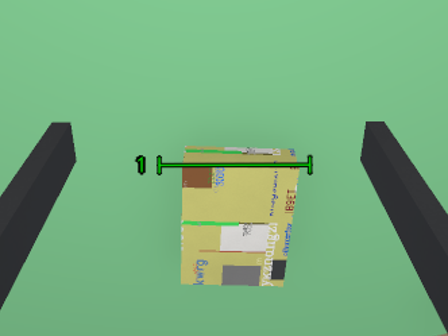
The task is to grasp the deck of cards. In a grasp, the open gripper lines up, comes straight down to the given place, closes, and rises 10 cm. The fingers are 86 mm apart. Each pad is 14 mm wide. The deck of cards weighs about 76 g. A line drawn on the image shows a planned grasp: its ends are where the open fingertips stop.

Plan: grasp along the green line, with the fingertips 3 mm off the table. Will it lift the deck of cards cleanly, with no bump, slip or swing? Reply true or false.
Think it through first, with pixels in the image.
Open fingertips: (159, 165) and (309, 164)
Way in: clear.
The fingers overlap it by 15 mm from their tips.
Width at the pads: 61 mm
Once gripped, the pads press on it head-on.
Weight: about 76 g
Center of mass: (235, 218), 34 mm horizontally from the middle of where it's gripped
The pads can hold that.
Answer: true
